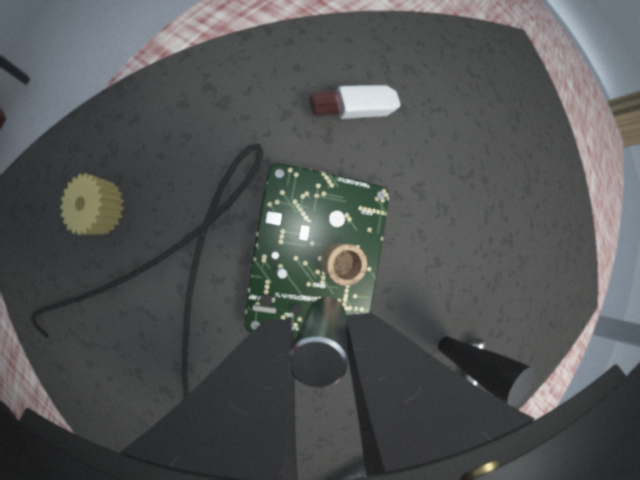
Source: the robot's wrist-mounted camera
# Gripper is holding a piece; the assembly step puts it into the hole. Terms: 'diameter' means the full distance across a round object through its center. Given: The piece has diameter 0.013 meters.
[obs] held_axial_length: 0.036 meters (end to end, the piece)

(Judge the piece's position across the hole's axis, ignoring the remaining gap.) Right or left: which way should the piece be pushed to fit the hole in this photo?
It should be pushed to the right.
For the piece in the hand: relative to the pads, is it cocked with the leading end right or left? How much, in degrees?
7° right
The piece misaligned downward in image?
Yes
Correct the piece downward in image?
No
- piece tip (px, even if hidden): [326, 314]
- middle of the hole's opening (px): [347, 265]
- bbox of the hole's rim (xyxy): [333, 250, 361, 280]
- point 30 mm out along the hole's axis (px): [375, 275]
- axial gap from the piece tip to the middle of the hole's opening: 24 mm
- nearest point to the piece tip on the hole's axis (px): [368, 272]
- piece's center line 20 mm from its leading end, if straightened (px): [343, 335]
